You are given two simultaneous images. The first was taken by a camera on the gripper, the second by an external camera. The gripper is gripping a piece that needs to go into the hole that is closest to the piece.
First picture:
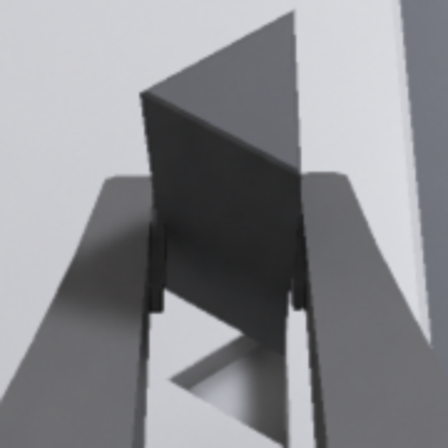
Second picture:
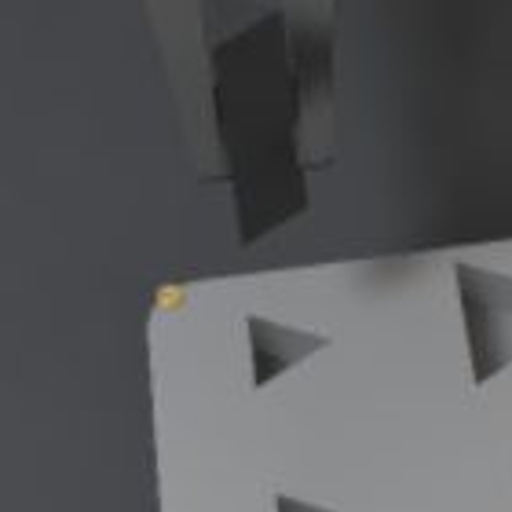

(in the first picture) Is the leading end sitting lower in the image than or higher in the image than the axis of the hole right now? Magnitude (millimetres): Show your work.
Leading end at (243, 290), hole at (247, 378)
Gap along the axis ≈ 43.4 mm
Pushed straight in, it lands at (241, 379)
Its miss has a component of 1.4 px down in the image
Scale that way ≈ 6.78 px/mm
Offset = 1.4 / 6.78 = 0.2 mm
=> 0.2 mm lower
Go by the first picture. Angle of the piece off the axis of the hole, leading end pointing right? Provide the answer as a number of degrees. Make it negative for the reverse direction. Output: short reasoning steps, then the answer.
Leading end at (243, 290)
50 mm back along its center line: (244, 130)
If it were straight, that would be at (245, 129)
The difference has a component of 0.9 px left
At about 10.25 px/mm, that's 0.9 / 10.25 = 0.1 mm
Its rear end leans asin(0.1 / 50) = 0° that way
=> 0
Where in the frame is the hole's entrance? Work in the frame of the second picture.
(278, 346)
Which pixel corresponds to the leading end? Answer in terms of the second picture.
(262, 214)
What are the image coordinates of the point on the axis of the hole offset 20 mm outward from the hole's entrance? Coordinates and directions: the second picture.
(269, 287)
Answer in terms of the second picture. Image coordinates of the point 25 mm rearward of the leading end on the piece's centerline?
(250, 133)
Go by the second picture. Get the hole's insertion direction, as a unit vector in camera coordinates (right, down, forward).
[0.10, 0.75, 0.66]
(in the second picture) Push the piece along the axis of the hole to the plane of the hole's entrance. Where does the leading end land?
(282, 345)
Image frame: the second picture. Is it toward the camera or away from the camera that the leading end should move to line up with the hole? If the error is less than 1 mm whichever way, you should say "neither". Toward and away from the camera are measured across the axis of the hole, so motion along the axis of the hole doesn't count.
neither
